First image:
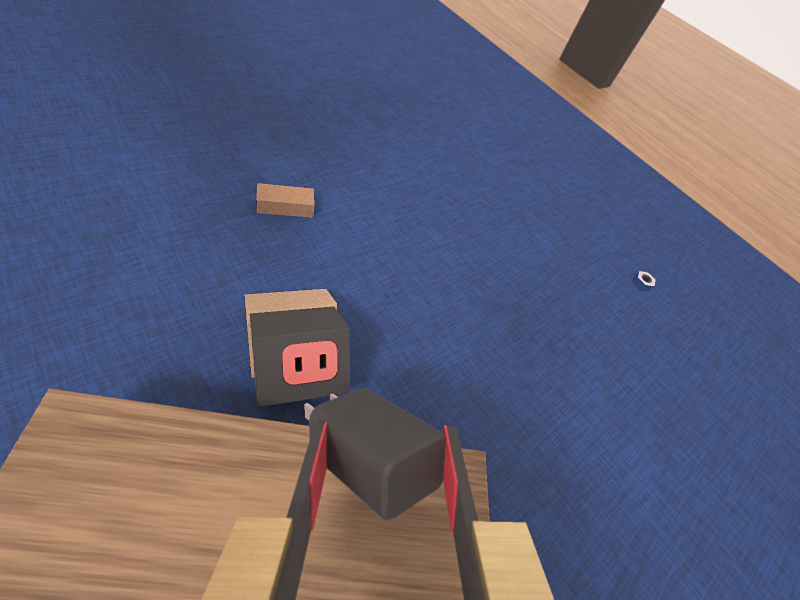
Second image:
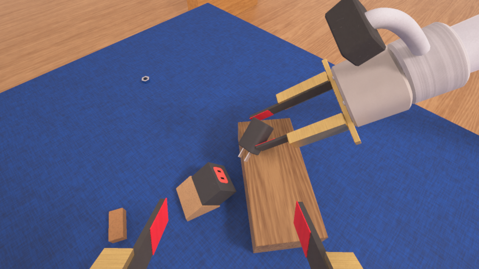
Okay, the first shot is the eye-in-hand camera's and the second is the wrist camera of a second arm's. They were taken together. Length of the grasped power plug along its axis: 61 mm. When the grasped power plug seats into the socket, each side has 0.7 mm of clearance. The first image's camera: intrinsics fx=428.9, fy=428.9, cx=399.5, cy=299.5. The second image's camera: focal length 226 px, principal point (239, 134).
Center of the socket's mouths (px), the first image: (310, 363)
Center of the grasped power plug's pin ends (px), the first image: (318, 404)
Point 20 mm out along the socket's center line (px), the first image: (317, 380)
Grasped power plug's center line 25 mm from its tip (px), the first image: (353, 429)
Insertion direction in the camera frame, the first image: [-0.35, -0.28, 0.89]
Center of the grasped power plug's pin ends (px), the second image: (242, 159)
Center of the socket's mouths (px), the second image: (220, 174)
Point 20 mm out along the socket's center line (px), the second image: (230, 166)
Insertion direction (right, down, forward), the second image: [-0.72, 0.63, 0.29]
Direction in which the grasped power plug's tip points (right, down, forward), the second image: [-0.49, 0.87, 0.08]
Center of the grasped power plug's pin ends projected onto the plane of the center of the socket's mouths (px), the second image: (221, 176)
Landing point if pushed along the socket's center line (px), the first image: (303, 363)

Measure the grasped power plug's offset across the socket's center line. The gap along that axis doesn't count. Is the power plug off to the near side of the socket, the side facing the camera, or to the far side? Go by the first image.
near

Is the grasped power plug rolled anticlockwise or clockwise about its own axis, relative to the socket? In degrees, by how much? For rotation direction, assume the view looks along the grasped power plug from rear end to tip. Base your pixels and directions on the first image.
0°

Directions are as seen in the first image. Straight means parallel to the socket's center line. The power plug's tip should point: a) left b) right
b

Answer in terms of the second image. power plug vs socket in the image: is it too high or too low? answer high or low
low

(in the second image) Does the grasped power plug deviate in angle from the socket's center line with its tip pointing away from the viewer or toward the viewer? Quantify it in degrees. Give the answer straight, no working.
10° toward

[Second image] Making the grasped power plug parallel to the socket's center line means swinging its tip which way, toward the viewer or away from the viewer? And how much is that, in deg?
10° away
